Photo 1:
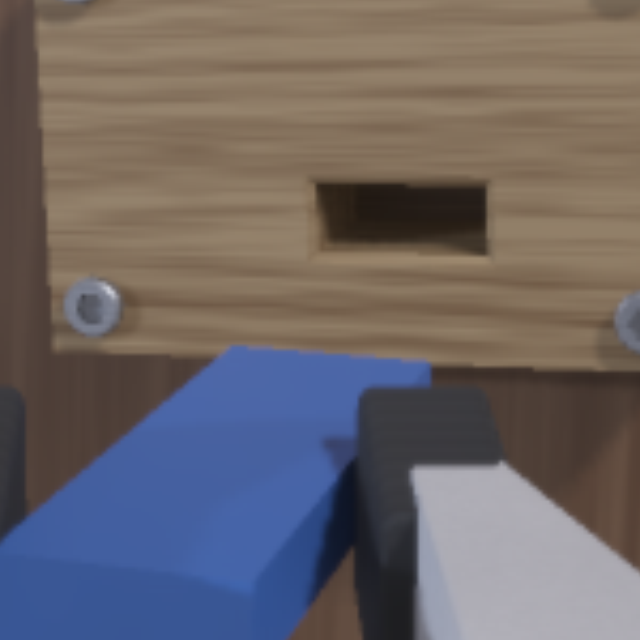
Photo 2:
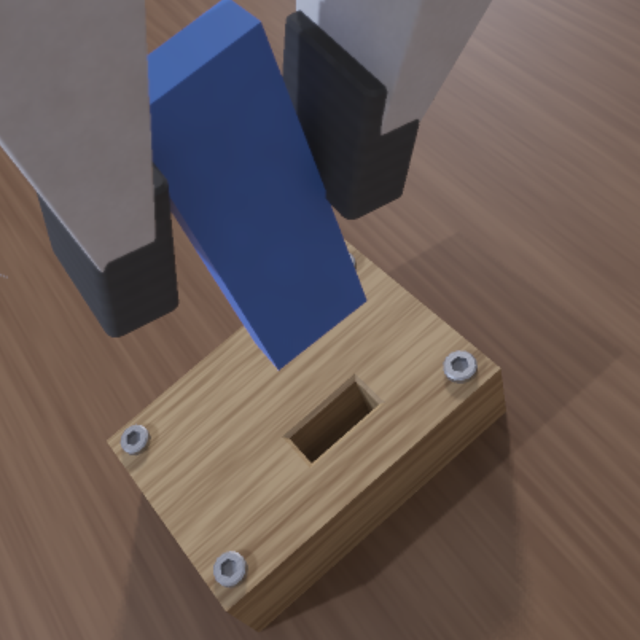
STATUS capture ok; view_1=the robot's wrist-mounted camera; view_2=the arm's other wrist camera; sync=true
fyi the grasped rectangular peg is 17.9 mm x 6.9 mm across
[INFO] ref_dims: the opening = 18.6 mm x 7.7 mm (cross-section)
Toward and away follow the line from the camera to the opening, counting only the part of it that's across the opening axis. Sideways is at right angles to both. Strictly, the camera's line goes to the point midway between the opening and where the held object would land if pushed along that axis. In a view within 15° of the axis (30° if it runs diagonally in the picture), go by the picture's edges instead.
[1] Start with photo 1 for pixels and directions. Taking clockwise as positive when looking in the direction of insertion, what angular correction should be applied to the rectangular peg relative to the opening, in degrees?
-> -2.8°
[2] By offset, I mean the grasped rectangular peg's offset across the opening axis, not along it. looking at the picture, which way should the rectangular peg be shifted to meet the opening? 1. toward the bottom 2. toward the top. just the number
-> 2
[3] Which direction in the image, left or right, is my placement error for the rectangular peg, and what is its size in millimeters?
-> Right, 3 mm
